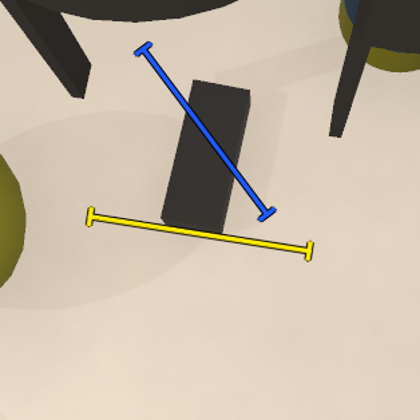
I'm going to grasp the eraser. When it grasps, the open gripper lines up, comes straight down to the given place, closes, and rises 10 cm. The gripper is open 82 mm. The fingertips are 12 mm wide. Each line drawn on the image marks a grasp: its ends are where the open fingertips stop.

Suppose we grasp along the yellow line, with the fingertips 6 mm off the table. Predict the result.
It's held firmly, and lifts cleanly.
